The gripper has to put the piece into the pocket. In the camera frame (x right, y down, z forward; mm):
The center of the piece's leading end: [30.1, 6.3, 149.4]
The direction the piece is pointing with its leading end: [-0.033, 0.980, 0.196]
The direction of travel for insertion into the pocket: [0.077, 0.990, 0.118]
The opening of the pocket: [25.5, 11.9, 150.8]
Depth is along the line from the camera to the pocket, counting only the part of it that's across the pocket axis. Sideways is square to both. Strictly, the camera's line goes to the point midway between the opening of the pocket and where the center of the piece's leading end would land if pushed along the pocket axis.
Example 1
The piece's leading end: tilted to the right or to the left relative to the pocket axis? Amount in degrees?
Left, 7.0°
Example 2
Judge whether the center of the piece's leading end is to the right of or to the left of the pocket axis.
Right
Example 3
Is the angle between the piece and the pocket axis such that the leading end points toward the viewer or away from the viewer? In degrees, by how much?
Away, 3.4°
